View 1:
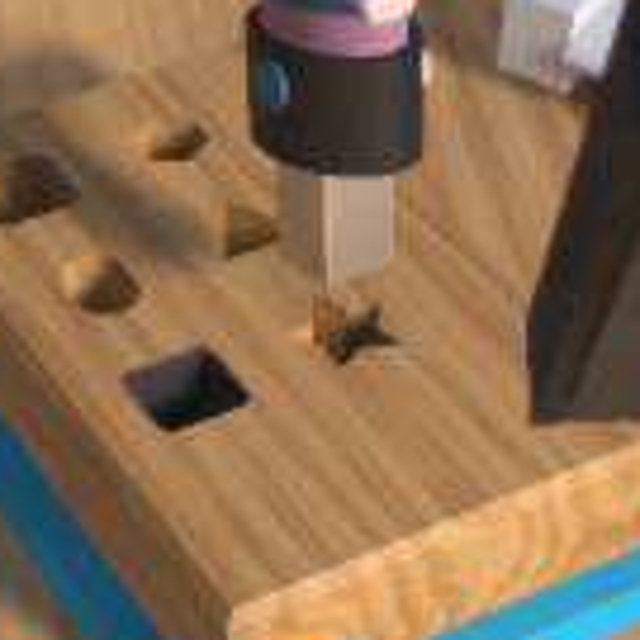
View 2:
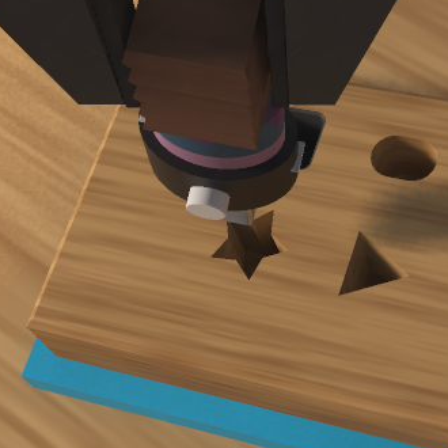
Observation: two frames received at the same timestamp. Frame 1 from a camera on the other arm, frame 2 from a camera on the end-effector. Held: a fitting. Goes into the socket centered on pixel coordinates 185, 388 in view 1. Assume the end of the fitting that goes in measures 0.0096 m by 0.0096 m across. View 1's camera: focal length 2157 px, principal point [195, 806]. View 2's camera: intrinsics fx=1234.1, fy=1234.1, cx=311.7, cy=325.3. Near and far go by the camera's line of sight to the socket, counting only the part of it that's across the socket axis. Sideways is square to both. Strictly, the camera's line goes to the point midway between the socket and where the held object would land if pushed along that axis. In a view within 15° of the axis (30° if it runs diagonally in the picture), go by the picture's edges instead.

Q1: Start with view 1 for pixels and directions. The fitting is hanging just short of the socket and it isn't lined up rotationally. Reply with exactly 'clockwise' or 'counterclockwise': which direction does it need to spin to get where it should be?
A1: clockwise
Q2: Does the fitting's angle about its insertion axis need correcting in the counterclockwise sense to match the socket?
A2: No.
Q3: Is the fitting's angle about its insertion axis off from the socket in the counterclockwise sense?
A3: Yes.
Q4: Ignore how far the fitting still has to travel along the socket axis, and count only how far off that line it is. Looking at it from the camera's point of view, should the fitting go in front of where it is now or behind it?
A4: front
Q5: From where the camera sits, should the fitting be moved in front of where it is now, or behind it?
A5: in front
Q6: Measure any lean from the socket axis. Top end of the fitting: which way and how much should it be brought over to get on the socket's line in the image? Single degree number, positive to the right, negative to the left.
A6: 3°
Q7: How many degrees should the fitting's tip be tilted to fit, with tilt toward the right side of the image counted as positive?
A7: -3°
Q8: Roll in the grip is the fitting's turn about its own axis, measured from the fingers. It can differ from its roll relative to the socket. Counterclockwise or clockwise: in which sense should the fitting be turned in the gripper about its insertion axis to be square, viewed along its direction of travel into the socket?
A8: Counterclockwise
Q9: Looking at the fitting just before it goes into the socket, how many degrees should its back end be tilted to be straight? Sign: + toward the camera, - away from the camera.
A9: +12°
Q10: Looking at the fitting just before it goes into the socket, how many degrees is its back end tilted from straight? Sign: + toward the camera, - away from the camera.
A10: -12°
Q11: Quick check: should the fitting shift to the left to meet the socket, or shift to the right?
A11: It should shift to the left.
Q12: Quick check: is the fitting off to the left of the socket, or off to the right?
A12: It's off to the right.
